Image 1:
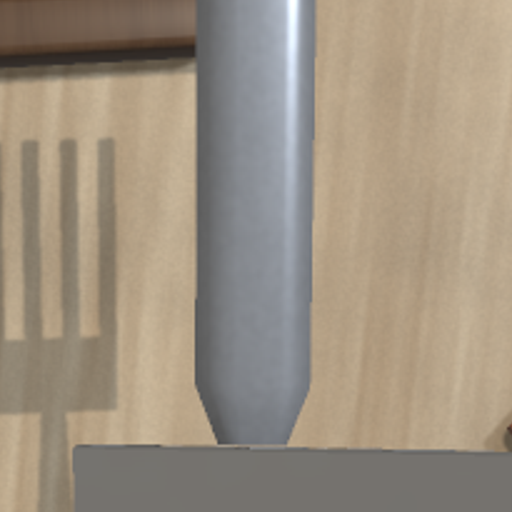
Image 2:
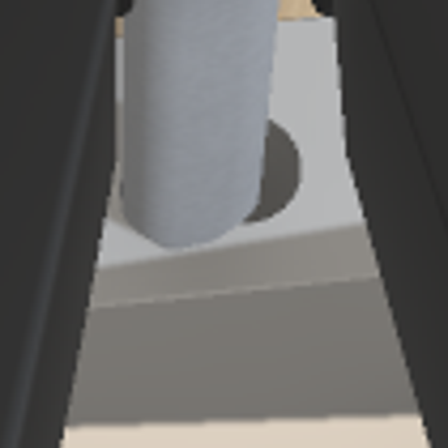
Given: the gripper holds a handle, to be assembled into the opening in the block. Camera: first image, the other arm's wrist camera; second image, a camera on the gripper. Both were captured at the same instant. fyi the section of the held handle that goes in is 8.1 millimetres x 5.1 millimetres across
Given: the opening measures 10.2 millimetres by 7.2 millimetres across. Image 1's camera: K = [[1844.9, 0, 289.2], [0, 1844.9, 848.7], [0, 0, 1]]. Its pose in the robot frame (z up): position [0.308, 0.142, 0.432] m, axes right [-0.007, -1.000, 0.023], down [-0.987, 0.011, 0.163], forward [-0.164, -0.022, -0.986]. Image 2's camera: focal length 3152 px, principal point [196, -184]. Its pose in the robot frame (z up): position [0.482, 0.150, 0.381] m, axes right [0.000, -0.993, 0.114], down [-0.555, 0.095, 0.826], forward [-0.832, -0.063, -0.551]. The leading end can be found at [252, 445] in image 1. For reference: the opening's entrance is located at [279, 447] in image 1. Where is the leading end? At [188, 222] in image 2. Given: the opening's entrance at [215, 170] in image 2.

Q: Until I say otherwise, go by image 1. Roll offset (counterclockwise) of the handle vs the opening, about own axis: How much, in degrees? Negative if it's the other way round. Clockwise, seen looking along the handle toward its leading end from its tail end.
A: 7
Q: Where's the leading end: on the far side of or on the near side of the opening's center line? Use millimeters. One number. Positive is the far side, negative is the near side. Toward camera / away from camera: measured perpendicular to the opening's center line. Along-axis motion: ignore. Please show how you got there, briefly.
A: Image 1: leading end at [252, 445], opening at [279, 447]
Image 2: leading end at [188, 222], opening at [215, 170]
Let g be the gap along the axis, d the offset away from image 1's camera, and s the offset to the right in image 1
s ≈ -1.9 mm
In image 1 it looks 0.1 mm out along the axis: 1.0 g + 0.01 d = 0.1
In image 2 it looks -3.2 mm out along the axis: 0.41 g + 0.9 d + 0.16 s = -3.2
Solving: g = 0.1 mm, d = -3.3 mm
Final answer: -3.3
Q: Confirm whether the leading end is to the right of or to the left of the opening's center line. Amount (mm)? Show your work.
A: Leading end at [252, 445], opening at [279, 447]
Gap along the axis ≈ 0.2 mm
Pushed straight in, it lands at [252, 447]
Its miss has a component of 27.2 px left
Scale that way ≈ 14.04 px/mm
Offset = 27.2 / 14.04 = 1.9 mm
Final answer: 1.9 mm left
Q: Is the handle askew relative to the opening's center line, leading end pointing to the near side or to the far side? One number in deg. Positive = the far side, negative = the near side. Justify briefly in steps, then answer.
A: If it were straight, the handle would be seen about 90° from end-on
It's seen about 90° from end-on
Its tail end leans 90 - 90 = 0°
Final answer: 0
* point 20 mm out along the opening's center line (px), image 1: [284, 154]
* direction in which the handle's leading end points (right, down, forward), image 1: [-0.01, 0.98, 0.21]
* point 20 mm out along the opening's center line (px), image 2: [228, 16]
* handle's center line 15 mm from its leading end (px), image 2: [194, 111]
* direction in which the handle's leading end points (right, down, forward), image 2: [-0.02, 0.51, 0.86]
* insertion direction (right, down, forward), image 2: [-0.03, 0.51, 0.86]
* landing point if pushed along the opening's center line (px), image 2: [188, 223]
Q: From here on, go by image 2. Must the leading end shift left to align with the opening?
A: no
